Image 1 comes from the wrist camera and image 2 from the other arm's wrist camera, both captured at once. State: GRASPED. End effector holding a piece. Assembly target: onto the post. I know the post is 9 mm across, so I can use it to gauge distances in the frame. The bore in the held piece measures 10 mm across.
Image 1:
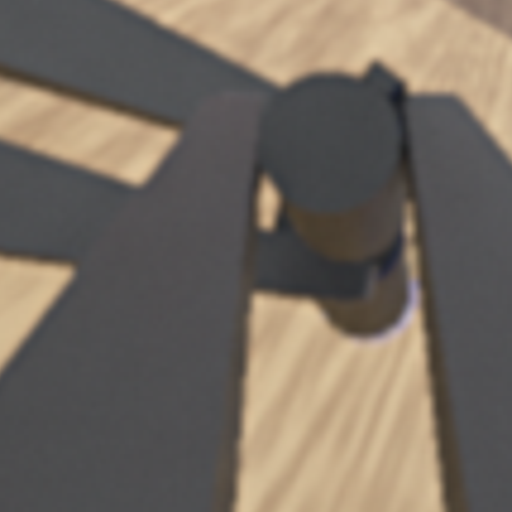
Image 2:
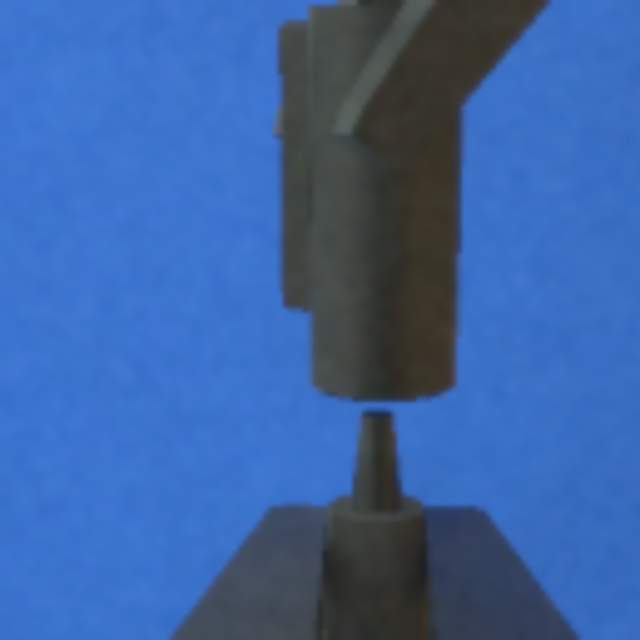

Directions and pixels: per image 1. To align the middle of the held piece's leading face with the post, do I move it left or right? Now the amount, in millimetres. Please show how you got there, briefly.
Leading end at (348, 203), post at (327, 194)
Gap along the axis ≈ 1.7 mm
Pushed straight on, it lands at (349, 206)
Its miss has a component of 21.4 px right
Scale that way ≈ 9.49 px/mm
Offset = 21.4 / 9.49 = 2.3 mm
So: left, 2.3 mm
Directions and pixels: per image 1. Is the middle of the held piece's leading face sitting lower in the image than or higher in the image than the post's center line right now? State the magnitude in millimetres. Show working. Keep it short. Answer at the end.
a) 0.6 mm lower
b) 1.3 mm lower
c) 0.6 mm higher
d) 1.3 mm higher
Leading end at (348, 203), post at (327, 194)
Gap along the axis ≈ 1.7 mm
Pushed straight on, it lands at (349, 206)
Its miss has a component of 11.9 px down in the image
Scale that way ≈ 9.46 px/mm
Offset = 11.9 / 9.46 = 1.3 mm
So: b
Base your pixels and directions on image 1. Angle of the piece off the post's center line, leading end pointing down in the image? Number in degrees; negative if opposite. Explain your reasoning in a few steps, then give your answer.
Leading end at (348, 203)
20 mm back along its center line: (335, 163)
If it were straight, that would be at (336, 163)
The difference has a component of 0.0 px down in the image
At about 11.0 px/mm, that's 0.0 / 11.0 = 0.0 mm
Its rear end leans asin(0.0 / 20) = 0° that way
So: 0
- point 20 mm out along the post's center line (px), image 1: (312, 154)
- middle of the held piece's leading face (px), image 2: (382, 385)
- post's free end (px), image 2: (377, 413)
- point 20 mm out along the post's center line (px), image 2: (379, 161)
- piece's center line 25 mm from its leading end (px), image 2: (386, 68)
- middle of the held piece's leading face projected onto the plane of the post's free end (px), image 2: (382, 405)
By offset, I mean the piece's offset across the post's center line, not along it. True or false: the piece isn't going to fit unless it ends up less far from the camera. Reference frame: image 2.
True
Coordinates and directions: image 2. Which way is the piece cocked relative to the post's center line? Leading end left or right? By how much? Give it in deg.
0°
